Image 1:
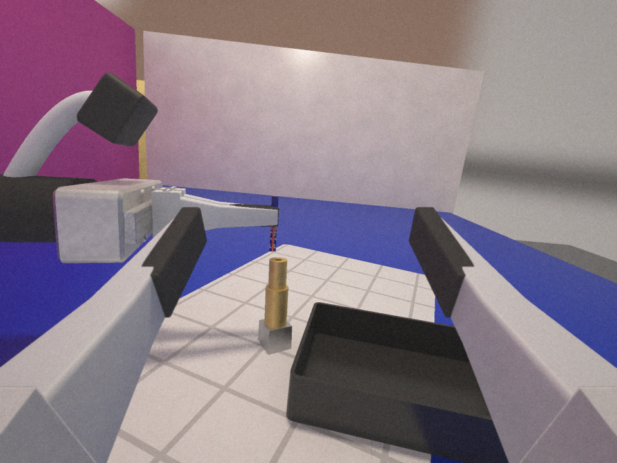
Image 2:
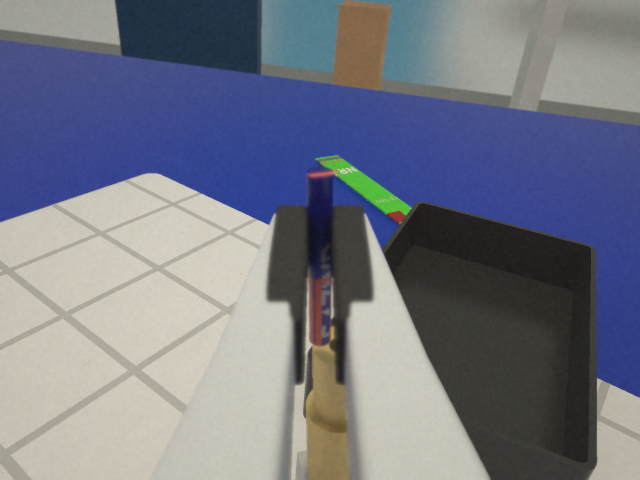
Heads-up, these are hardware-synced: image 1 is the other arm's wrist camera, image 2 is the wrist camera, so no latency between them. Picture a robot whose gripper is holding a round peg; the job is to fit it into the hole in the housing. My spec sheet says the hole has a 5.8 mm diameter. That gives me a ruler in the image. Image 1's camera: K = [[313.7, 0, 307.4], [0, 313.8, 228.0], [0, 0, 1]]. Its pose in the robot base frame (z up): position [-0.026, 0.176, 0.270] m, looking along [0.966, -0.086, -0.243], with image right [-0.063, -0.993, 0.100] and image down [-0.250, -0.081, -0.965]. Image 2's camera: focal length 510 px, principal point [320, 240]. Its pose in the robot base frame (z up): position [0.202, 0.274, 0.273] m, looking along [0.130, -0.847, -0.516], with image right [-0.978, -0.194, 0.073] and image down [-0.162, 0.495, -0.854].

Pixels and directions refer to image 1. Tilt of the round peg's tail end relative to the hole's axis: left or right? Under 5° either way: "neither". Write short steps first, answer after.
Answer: Tip at [272, 250]
30 mm back along its center line: [274, 213]
If it were straight, that would be at [274, 213]
The difference has a component of 0.2 px right
At about 1.28 px/mm, that's 0.2 / 1.28 = 0.2 mm
Its tail end leans asin(0.2 / 30) = 0° that way
Answer: neither

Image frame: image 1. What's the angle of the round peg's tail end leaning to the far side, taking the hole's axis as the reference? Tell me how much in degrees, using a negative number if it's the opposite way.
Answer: 0

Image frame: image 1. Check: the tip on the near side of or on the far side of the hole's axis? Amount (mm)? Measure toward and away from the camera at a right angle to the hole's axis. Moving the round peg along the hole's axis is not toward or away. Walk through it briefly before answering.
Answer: Image 1: tip at [272, 250], hole at [278, 259]
Image 2: tip at [319, 338], hole at [340, 345]
Let g be the gap along the axis, d the offset away from image 1's camera, and s the offset to the right in image 1
s ≈ -4.9 mm
In image 1 it looks 7.0 mm out along the axis: 0.96 g + 0.28 d = 7.0
In image 2 it looks -5.0 mm across the axis (right is positive): -0.99 d + 0.12 s = -5.0
Solving: g = 6.0 mm, d = 4.5 mm
Answer: far side, 4.5 mm

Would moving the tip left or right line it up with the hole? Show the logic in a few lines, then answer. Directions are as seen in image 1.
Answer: Tip at [272, 250], hole at [278, 259]
Gap along the axis ≈ 6.0 mm
Pushed straight in, it lands at [272, 258]
Its miss has a component of 6.2 px left
Scale that way ≈ 1.26 px/mm
Offset = 6.2 / 1.26 = 4.9 mm
Answer: right
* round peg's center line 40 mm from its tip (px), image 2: [319, 189]
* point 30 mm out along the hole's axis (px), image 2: [343, 246]
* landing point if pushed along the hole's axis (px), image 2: [320, 356]

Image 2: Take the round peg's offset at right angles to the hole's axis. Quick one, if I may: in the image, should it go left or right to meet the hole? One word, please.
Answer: right

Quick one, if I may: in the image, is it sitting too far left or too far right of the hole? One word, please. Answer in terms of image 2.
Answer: left
